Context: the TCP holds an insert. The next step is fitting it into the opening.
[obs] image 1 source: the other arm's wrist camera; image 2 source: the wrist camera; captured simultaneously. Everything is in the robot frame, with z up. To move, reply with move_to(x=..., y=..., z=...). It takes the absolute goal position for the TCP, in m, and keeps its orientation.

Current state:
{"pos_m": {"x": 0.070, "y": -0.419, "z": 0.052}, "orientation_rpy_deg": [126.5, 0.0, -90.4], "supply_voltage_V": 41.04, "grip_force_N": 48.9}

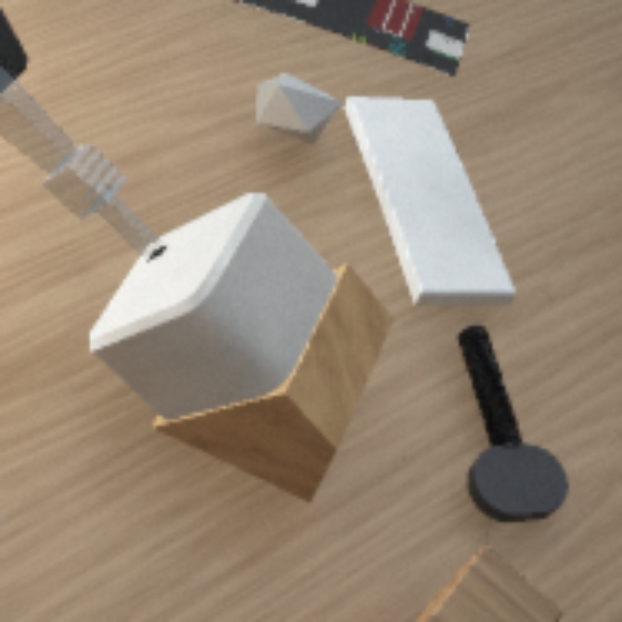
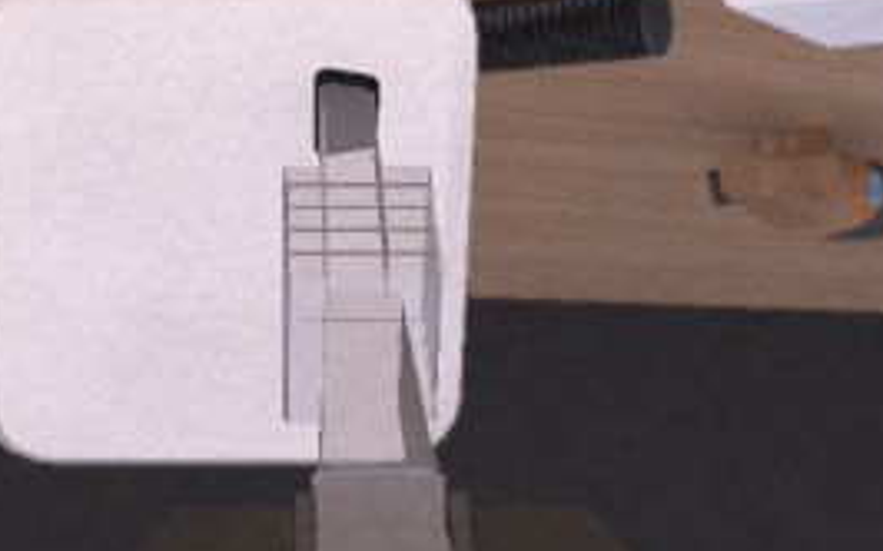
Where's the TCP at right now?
{"x": 0.070, "y": -0.419, "z": 0.052}
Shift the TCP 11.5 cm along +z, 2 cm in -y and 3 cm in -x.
move_to(x=0.040, y=-0.439, z=0.167)
